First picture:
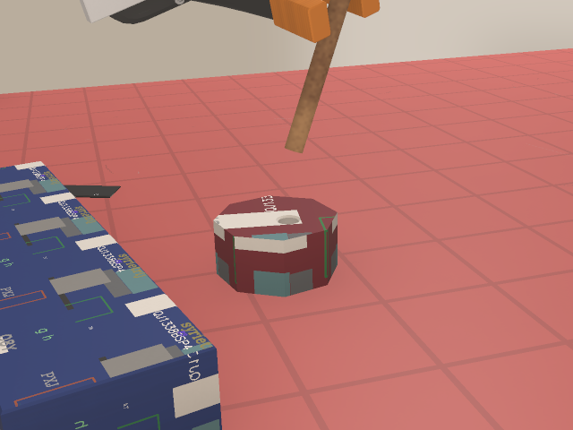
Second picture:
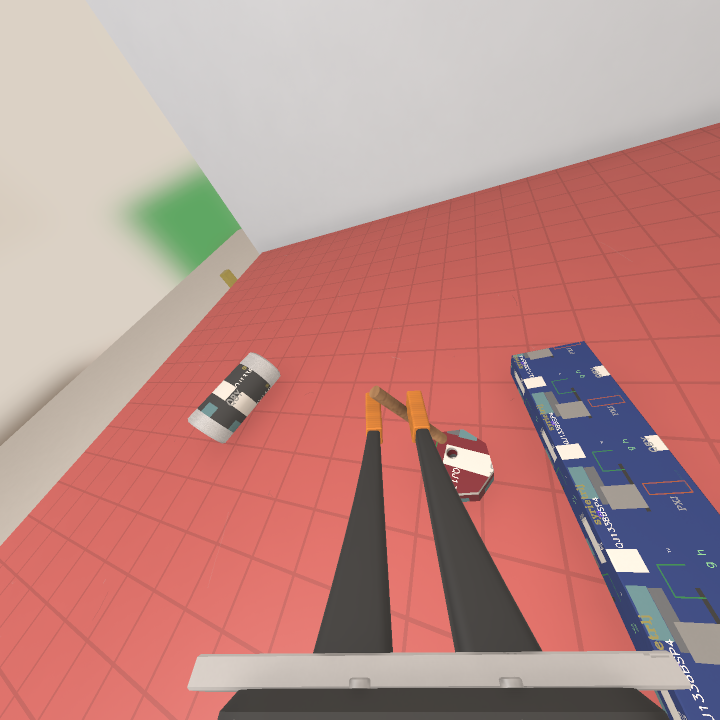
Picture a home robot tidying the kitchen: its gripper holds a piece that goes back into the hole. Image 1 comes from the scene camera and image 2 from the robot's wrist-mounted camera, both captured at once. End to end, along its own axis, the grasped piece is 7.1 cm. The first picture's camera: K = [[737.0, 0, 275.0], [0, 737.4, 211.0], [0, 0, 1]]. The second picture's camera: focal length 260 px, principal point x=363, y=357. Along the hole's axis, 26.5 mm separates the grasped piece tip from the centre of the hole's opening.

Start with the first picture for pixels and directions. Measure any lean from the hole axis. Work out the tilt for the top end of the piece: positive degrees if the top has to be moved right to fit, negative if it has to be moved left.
-19°
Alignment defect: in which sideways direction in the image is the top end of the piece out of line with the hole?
Right
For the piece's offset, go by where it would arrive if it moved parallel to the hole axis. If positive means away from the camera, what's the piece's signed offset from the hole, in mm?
+2.4 mm
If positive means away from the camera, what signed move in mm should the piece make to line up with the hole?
-2.4 mm
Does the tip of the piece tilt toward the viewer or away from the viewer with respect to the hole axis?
Toward
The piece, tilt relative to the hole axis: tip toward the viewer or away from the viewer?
Toward
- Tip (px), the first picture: x=293, y=150
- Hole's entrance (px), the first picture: x=288, y=219
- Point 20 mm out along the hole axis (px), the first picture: x=287, y=169
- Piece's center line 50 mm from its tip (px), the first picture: x=334, y=17
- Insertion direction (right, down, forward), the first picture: [0.03, 0.93, 0.36]
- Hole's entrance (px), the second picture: x=451, y=452
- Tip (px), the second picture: x=442, y=438
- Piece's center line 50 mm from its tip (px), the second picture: x=397, y=407
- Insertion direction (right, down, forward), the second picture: [0.35, 0.64, 0.69]
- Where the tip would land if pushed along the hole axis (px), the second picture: x=447, y=453
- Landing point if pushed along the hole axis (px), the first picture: x=294, y=217
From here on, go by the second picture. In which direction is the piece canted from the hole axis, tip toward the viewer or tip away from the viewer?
Toward
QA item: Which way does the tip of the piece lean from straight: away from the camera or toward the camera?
The tip leans 3° toward the camera.
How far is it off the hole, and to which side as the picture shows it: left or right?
3.4 mm to the left
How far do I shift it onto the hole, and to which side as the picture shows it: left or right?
3.4 mm to the right
